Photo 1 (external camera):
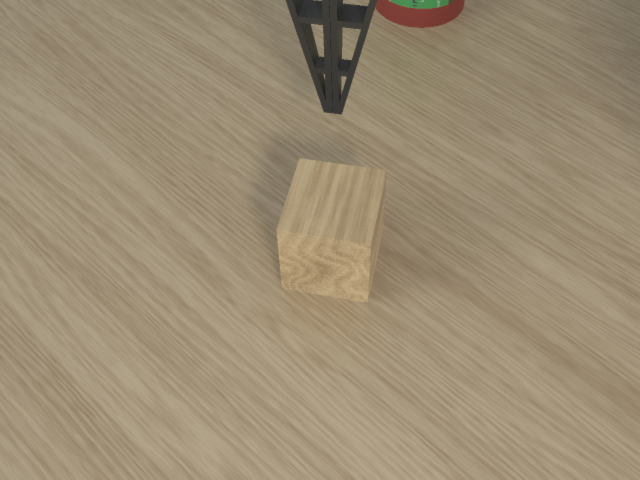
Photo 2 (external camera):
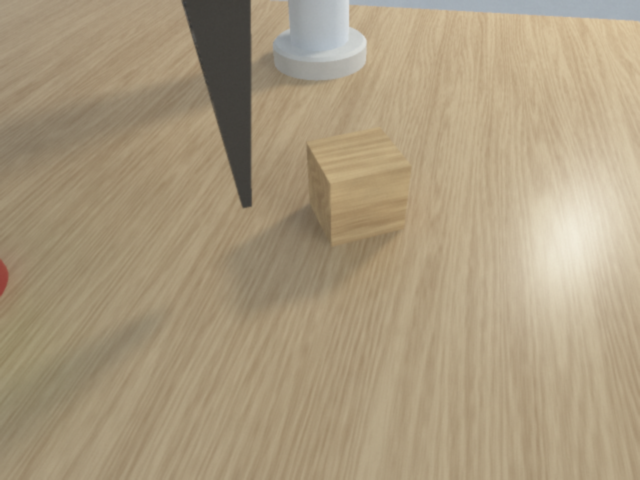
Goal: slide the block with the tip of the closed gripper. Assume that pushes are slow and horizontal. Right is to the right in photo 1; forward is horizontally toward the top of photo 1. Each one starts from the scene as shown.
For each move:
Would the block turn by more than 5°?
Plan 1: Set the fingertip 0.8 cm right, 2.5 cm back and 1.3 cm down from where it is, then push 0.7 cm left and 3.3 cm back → No.
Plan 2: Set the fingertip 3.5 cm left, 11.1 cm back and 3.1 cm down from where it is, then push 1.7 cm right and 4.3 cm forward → Yes.
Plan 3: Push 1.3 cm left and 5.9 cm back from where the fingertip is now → Yes.
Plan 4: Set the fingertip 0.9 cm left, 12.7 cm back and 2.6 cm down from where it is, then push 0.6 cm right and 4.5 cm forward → No.
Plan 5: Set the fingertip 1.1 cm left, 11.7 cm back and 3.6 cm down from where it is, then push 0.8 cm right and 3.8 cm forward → No.
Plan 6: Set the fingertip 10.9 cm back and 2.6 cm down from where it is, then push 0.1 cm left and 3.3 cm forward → No.
